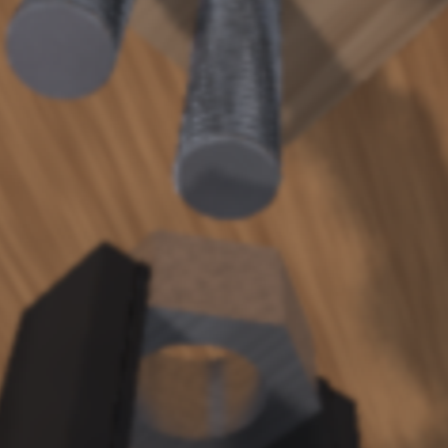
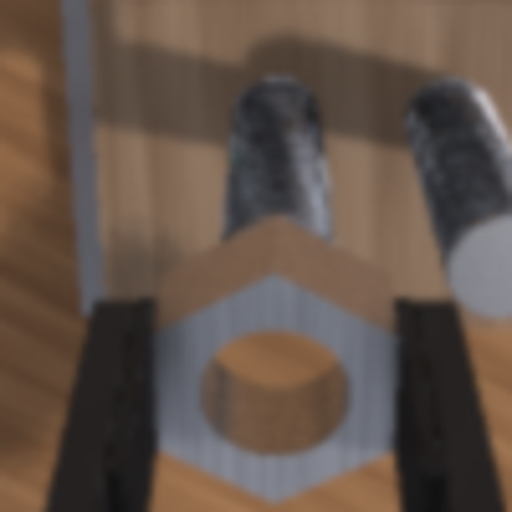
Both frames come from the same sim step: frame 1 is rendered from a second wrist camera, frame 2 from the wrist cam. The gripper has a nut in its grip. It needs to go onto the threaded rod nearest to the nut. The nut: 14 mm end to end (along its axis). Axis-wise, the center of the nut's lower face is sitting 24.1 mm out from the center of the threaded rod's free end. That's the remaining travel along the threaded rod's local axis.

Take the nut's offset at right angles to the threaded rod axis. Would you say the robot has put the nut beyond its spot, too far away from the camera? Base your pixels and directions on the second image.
No

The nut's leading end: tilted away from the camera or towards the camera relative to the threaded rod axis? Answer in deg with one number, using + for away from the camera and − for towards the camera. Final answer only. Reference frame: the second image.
-4

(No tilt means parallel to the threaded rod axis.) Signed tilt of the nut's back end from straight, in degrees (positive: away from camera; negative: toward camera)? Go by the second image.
+4°
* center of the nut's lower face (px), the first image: [196, 314]
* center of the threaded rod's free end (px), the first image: [226, 181]
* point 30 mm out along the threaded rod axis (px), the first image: [215, 332]
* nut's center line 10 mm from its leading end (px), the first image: [195, 371]
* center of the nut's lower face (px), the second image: [276, 328]
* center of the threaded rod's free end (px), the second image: [277, 269]
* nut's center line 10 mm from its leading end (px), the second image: [275, 376]
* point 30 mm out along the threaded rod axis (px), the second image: [277, 384]
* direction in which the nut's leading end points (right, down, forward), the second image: [0.02, -0.52, 0.85]
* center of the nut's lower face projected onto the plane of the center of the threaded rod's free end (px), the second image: [276, 242]
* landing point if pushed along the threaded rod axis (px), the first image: [208, 197]

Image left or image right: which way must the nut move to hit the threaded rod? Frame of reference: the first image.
Image right

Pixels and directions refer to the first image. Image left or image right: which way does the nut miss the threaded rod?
Image left
